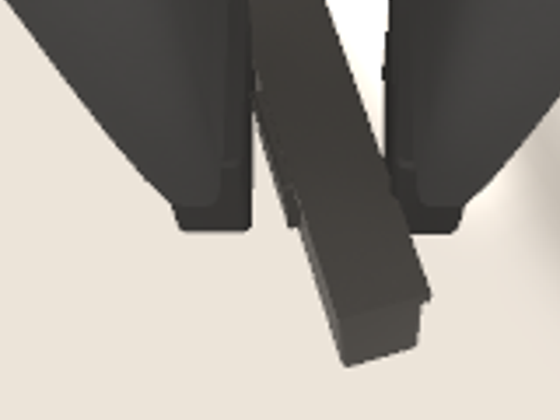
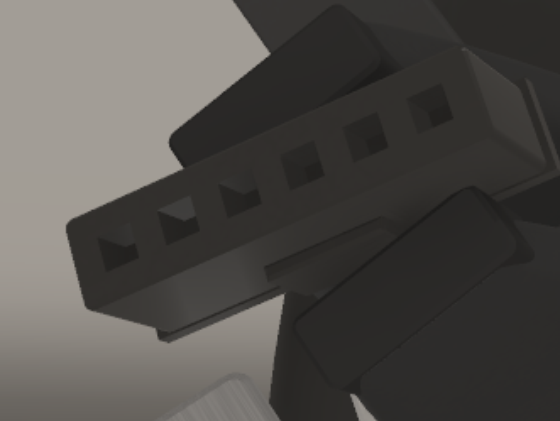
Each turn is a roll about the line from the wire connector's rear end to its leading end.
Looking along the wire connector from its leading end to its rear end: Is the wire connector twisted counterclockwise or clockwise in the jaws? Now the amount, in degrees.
16° clockwise
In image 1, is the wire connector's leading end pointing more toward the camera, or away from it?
Away
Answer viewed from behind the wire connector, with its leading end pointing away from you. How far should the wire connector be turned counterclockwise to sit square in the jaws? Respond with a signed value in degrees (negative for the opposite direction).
-16
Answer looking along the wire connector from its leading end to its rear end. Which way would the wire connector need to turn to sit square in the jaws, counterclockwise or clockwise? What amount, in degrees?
16° counterclockwise
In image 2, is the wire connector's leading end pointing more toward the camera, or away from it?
Toward
